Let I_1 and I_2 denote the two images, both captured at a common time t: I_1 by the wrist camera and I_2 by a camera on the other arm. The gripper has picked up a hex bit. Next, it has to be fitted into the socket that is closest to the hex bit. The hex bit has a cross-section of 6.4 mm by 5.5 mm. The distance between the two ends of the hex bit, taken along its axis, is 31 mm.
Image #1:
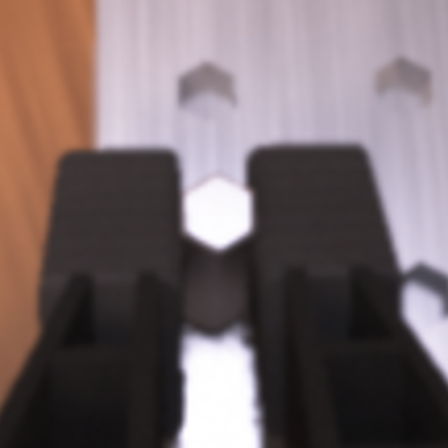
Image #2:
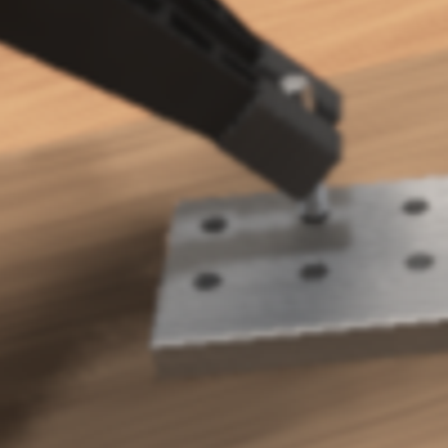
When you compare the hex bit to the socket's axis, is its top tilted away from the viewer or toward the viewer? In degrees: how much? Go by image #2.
toward, 0.1°

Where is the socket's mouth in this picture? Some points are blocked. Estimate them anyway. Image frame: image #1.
(213, 301)

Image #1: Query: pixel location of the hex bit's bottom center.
(212, 299)

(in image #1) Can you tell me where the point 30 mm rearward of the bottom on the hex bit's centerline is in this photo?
(218, 215)

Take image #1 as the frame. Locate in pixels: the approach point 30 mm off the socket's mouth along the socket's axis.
(217, 217)

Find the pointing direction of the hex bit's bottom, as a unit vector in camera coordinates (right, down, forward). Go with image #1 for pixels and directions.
[-0.01, 0.47, 0.88]

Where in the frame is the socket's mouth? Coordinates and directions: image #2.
(315, 216)

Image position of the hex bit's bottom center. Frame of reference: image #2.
(314, 211)

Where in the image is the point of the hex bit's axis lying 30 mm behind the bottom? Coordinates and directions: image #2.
(294, 86)

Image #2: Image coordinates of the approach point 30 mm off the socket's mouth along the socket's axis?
(296, 91)

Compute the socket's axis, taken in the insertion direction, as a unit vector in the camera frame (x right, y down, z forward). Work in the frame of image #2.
[0.04, 0.81, 0.59]

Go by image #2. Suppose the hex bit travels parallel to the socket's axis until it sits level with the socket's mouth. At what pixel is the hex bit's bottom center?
(314, 215)

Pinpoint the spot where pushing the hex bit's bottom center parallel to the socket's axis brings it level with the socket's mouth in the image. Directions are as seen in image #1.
(212, 302)

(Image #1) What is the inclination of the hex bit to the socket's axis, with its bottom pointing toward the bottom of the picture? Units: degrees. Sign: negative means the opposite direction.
-0.1
